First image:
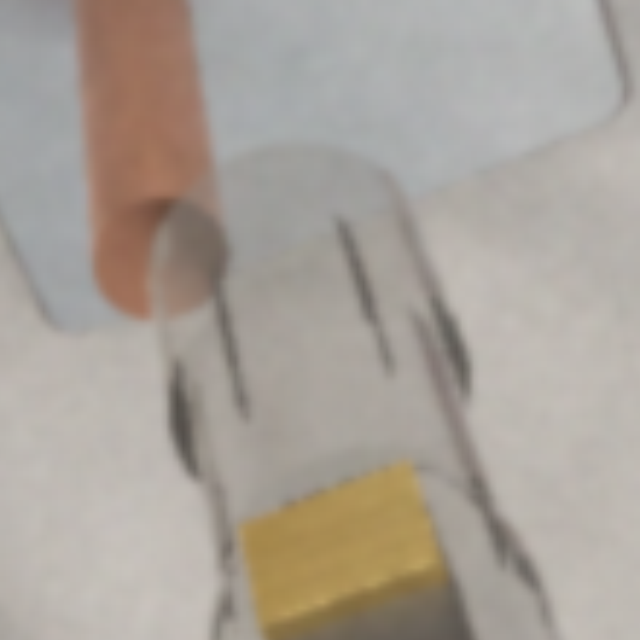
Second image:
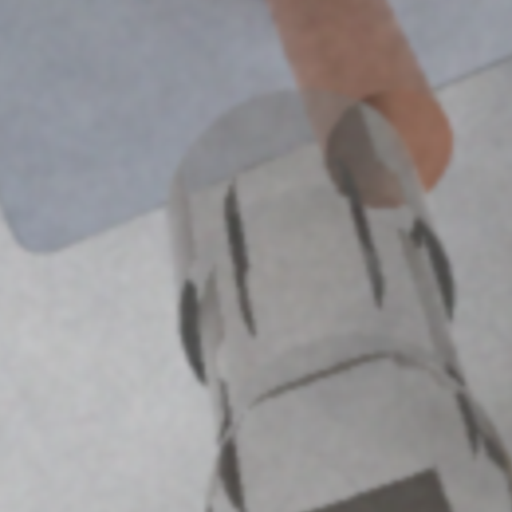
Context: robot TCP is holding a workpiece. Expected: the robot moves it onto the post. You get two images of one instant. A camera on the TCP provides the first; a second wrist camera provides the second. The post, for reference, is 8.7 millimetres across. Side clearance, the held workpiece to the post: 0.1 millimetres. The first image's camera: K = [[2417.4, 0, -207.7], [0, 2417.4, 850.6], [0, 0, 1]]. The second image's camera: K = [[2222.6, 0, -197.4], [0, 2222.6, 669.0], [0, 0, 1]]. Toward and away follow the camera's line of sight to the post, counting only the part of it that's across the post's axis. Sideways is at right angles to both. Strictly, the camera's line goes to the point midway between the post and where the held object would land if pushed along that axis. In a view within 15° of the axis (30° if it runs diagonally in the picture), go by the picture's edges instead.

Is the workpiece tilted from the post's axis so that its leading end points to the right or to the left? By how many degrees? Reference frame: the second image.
Right, 2°

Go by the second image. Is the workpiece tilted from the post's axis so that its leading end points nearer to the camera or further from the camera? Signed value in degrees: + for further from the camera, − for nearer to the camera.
-1

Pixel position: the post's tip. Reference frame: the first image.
(160, 260)

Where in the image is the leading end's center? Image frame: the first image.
(284, 269)

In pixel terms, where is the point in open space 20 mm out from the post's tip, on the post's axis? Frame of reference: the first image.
(180, 428)

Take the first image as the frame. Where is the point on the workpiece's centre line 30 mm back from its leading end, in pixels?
(354, 536)

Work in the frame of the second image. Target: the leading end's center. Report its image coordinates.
(291, 205)

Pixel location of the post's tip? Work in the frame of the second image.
(389, 150)

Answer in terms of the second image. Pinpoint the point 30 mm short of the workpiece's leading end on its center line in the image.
(341, 423)

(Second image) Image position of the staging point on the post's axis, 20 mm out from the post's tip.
(440, 269)

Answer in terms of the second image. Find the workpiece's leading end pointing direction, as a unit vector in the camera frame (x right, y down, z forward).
[0.08, -0.58, 0.81]

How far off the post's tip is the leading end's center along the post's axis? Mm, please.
5 mm

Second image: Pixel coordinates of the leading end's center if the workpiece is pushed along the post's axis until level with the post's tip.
(282, 177)

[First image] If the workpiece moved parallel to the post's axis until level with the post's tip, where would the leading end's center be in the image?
(276, 231)
